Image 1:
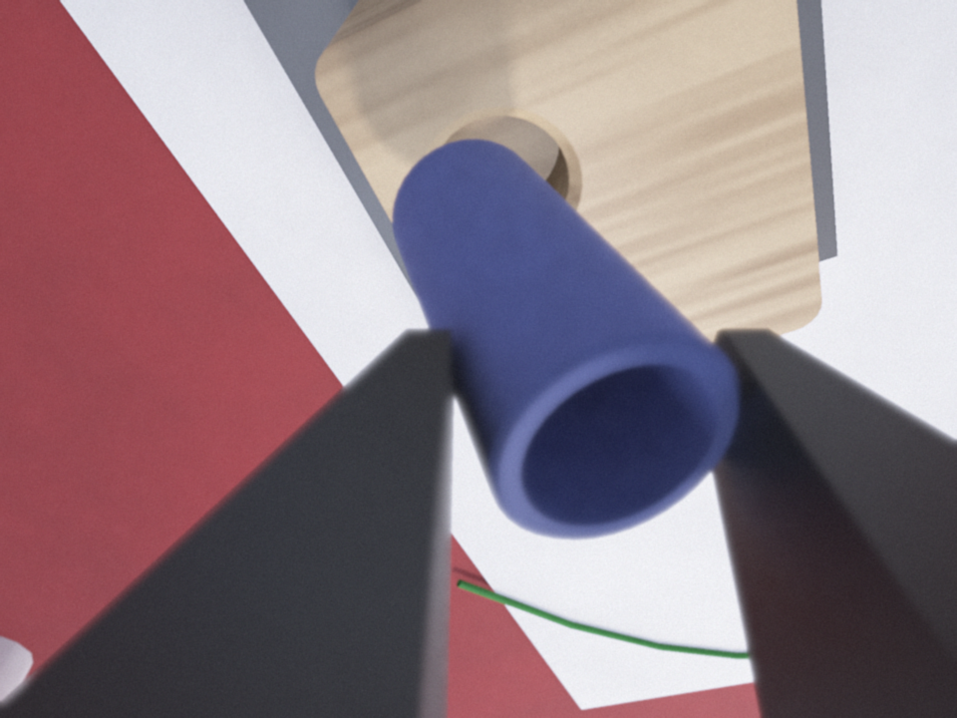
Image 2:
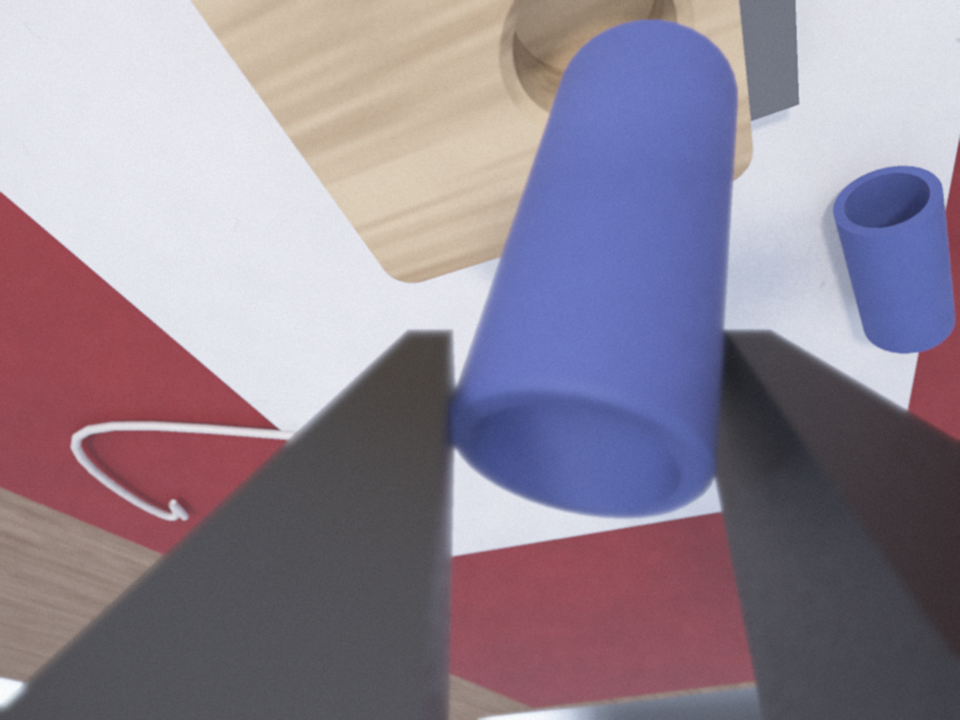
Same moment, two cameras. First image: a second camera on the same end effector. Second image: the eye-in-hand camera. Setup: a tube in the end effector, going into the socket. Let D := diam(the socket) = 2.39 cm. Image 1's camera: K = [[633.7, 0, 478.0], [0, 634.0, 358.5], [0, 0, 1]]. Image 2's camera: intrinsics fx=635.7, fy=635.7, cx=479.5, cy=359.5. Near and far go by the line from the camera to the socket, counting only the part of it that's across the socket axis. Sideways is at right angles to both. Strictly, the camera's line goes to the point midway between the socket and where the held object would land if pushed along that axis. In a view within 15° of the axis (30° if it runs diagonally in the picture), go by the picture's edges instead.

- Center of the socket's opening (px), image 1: (500, 190)
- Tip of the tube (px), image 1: (468, 217)
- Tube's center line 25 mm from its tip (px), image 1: (519, 294)
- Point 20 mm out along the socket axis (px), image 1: (503, 251)
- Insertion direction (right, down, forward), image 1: [0.00, -0.64, 0.77]
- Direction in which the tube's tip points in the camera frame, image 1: [-0.26, -0.55, 0.79]
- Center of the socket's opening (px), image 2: (595, 52)
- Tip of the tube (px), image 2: (643, 108)
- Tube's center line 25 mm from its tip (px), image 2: (617, 237)
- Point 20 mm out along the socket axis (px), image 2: (614, 126)
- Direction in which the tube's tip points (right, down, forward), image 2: [0.26, -0.79, 0.55]
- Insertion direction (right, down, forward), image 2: [0.00, -0.77, 0.64]
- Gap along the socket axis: 12.7 mm
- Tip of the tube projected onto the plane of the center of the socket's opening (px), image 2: (629, 63)
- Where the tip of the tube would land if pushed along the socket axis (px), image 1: (469, 181)

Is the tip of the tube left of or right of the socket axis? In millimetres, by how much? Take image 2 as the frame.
Right, 4.1 mm

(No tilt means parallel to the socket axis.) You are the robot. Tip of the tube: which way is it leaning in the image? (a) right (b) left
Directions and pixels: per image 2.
a

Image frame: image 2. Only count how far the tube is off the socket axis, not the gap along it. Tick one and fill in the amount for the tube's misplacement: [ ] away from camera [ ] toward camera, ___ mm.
Away from camera, 3.6 mm

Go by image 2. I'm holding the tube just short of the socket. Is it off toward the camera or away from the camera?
It's off away from the camera.

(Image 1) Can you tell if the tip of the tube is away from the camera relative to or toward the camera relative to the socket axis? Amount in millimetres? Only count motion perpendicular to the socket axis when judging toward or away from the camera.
Toward, 1.8 mm
